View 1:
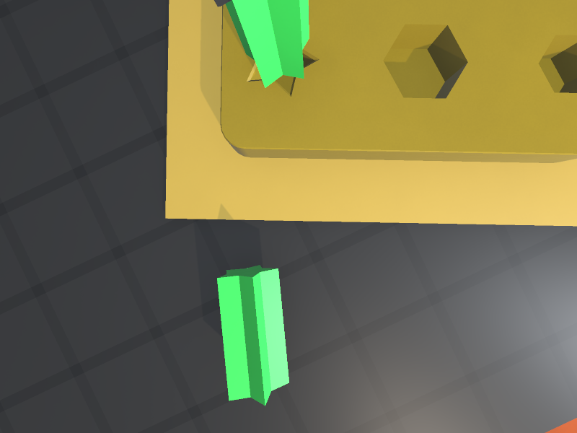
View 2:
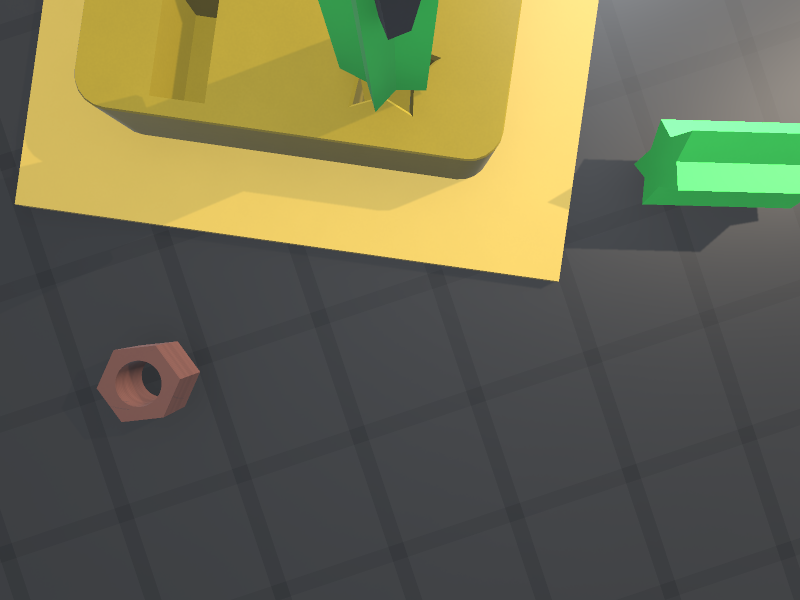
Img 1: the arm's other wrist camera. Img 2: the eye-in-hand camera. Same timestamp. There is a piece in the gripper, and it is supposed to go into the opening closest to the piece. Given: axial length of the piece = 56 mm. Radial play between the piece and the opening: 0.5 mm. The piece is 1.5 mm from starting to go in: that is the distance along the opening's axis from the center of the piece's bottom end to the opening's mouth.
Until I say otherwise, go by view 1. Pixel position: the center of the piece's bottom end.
(279, 56)
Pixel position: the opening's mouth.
(279, 58)
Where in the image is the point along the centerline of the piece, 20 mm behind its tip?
(272, 25)
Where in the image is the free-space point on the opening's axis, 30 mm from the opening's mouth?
(276, 7)
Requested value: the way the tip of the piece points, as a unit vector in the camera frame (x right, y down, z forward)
[0.09, 0.00, 1.00]
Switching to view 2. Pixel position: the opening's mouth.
(386, 67)
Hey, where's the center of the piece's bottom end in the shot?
(386, 64)
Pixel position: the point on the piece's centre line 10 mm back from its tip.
(385, 46)
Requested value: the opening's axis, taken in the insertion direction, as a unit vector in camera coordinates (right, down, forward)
[0.00, 0.00, 1.00]
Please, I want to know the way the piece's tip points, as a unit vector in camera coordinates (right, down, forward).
[0.01, -0.09, 1.00]
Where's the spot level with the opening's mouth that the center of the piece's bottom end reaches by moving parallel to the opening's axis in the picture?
(386, 67)
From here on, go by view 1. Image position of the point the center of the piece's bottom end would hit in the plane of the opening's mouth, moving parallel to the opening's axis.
(279, 58)
